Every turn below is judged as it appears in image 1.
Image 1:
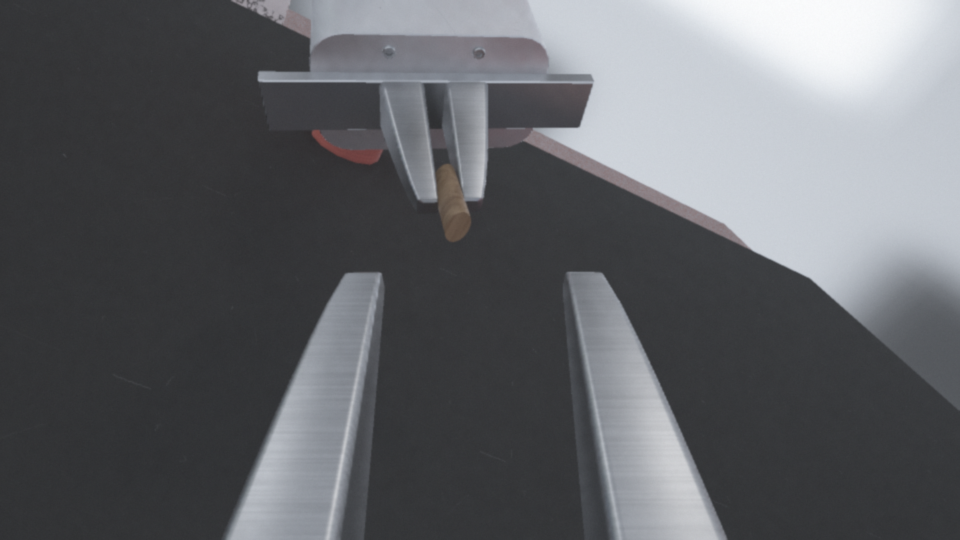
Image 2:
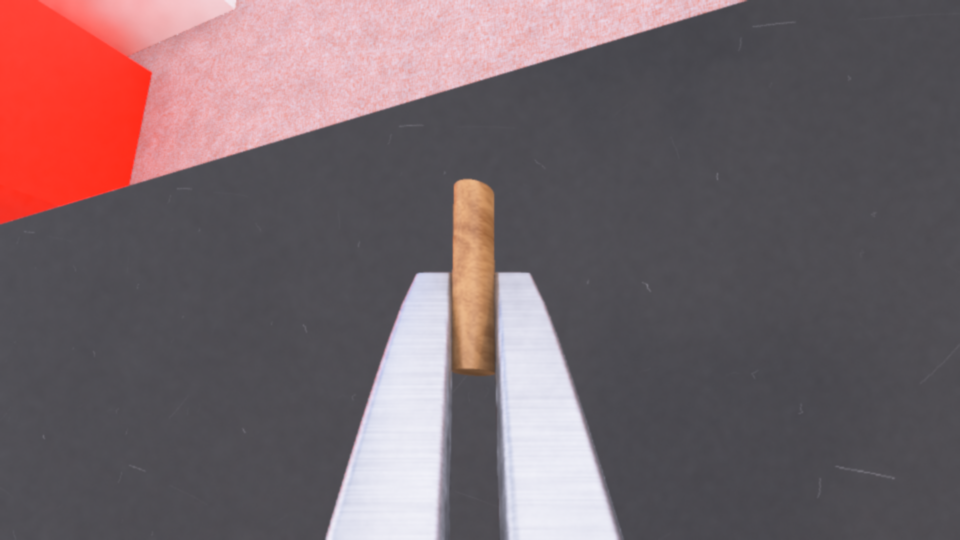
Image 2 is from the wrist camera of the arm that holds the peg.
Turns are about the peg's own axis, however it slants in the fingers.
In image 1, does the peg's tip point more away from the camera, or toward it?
toward

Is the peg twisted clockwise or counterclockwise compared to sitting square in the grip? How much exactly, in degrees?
clockwise, 25.5°

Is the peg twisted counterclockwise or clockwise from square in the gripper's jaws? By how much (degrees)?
clockwise, 25.5°
